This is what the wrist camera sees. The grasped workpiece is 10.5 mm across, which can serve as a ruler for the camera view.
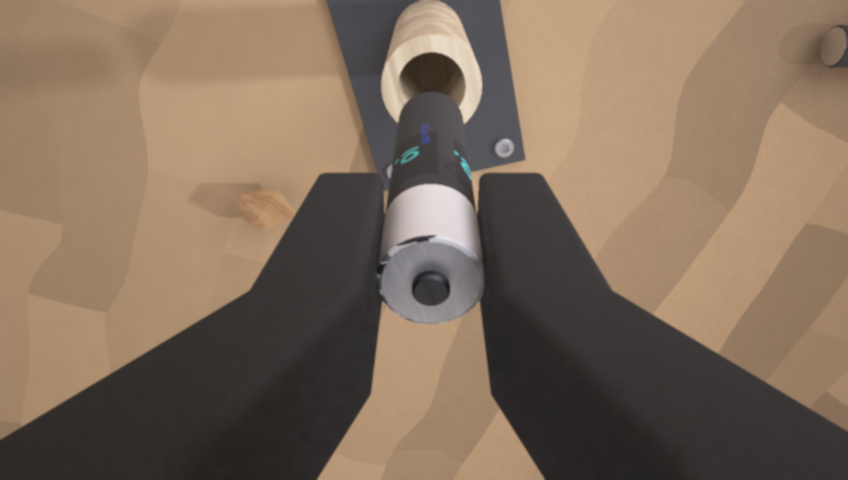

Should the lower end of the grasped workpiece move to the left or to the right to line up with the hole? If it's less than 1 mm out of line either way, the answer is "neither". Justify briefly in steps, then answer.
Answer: Tip at [430, 123], hole at [431, 87]
Gap along the axis ≈ 12.7 mm
Pushed straight in, it lands at [430, 101]
Its miss has a component of 1.7 px to the left
Scale that way ≈ 5.58 px/mm
Offset = 1.7 / 5.58 = 0.3 mm
So: neither

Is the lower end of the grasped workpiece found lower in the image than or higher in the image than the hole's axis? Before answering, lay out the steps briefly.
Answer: Tip at [430, 123], hole at [431, 87]
Gap along the axis ≈ 12.7 mm
Pushed straight in, it lands at [430, 101]
Its miss has a component of 14.6 px toward the bottom of the picture
Scale that way ≈ 5.57 px/mm
Offset = 14.6 / 5.57 = 2.6 mm
So: lower

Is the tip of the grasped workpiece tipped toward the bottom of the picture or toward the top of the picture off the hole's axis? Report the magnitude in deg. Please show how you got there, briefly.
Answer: Tip at [430, 123]
30 mm back along its center line: [430, 213]
If it were straight, that would be at [434, 202]
The difference has a component of 11.3 px toward the bottom of the picture
At about 7.82 px/mm, that's 11.3 / 7.82 = 1.4 mm
Its back end leans asin(1.4 / 30) = 3° that way, so its tip points toward the top of the picture
So: up, 3 degrees
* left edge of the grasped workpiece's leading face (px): [399, 123]
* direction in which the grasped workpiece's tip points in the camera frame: [0.00, -0.52, 0.85]
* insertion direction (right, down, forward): [-0.01, -0.48, 0.88]
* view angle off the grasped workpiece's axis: 20 degrees
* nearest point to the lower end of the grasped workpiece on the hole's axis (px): [432, 107]
